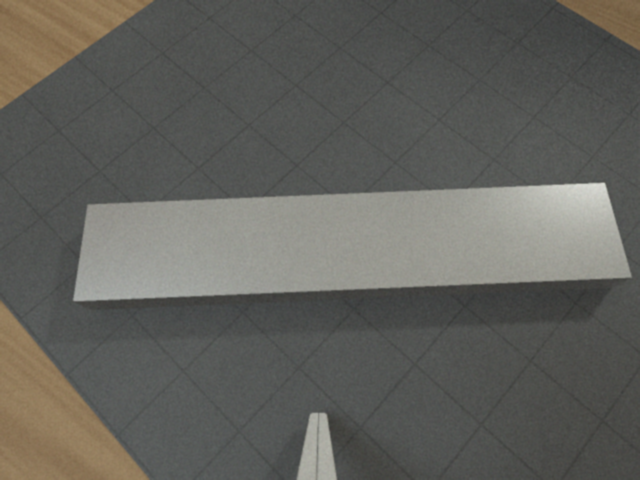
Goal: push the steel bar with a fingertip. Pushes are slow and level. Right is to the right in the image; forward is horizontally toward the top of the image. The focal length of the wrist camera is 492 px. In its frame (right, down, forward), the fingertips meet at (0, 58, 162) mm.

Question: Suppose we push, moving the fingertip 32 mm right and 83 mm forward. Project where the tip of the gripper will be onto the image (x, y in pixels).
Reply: (401, 192)

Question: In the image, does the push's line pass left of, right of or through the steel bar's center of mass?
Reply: Right of it

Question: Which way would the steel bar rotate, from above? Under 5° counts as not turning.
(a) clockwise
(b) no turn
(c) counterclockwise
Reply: c

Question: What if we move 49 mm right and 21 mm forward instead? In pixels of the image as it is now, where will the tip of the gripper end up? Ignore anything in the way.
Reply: (462, 352)

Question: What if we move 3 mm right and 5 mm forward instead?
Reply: (328, 400)

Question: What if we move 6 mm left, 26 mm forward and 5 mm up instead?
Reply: (301, 334)
